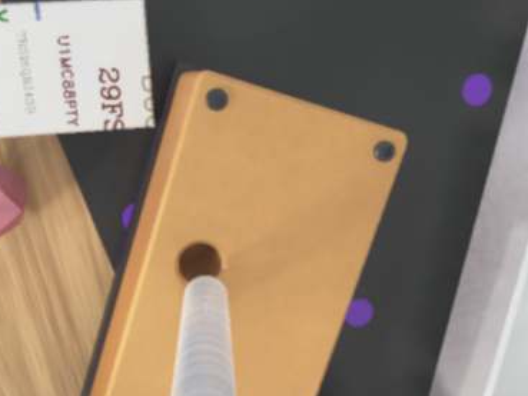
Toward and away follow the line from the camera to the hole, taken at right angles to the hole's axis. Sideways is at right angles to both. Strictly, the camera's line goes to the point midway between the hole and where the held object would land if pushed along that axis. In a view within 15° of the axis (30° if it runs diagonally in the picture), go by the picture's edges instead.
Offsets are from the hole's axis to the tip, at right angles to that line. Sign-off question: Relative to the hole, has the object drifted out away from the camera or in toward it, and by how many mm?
Out away from the camera, 7 mm
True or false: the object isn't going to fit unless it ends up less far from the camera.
True
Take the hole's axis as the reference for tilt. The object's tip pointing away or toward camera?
away
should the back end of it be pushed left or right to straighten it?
right
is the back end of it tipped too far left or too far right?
left
